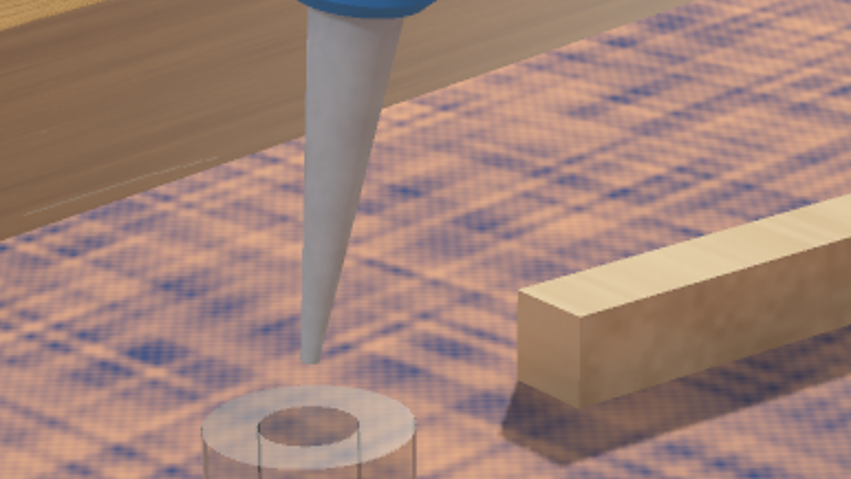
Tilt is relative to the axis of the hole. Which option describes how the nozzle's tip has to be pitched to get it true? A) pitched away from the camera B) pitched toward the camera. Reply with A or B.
B
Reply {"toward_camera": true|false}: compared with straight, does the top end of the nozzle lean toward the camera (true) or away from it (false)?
{"toward_camera": true}
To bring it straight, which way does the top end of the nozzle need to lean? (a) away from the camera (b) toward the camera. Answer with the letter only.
a
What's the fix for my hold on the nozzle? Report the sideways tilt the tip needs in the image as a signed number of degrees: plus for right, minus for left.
8°
